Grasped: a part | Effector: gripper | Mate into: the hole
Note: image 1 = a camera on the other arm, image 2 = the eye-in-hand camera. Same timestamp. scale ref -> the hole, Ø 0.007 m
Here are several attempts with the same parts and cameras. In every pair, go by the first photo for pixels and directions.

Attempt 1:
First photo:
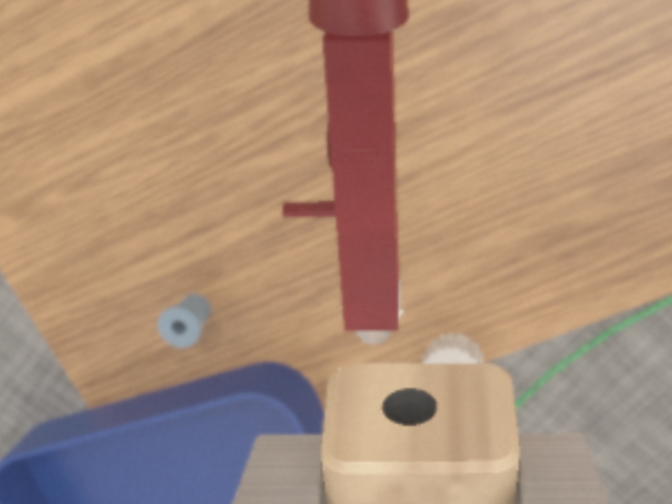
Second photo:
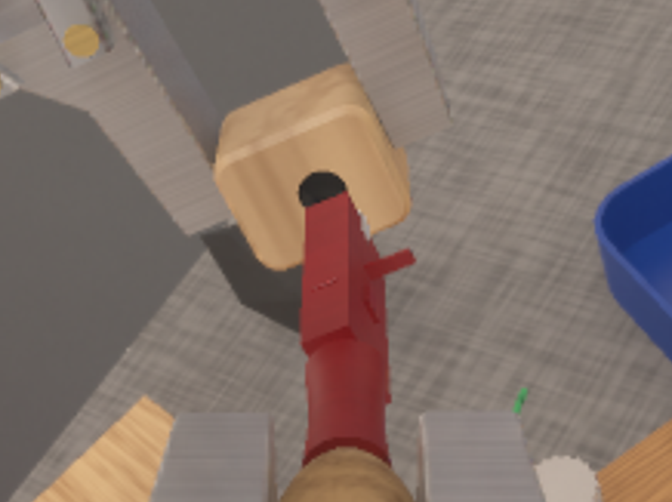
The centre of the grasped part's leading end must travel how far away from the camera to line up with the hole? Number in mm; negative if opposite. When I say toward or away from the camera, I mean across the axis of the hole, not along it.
1.1

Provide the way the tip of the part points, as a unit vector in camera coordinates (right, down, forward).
[0.00, 0.73, 0.69]

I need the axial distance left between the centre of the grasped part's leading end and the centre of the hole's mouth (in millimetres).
12.3 mm

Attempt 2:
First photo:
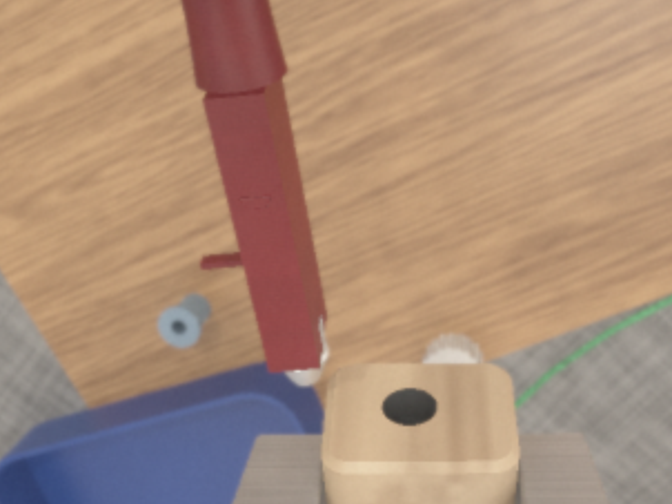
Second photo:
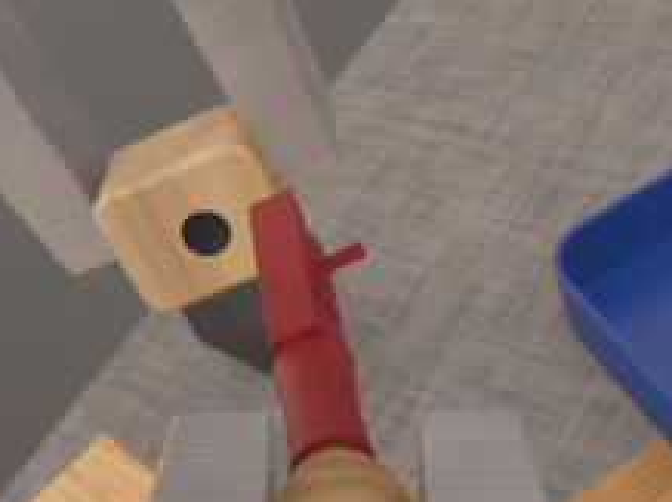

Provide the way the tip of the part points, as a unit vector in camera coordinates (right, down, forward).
[0.10, 0.78, 0.62]

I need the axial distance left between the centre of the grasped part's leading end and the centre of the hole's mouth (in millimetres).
5.4 mm
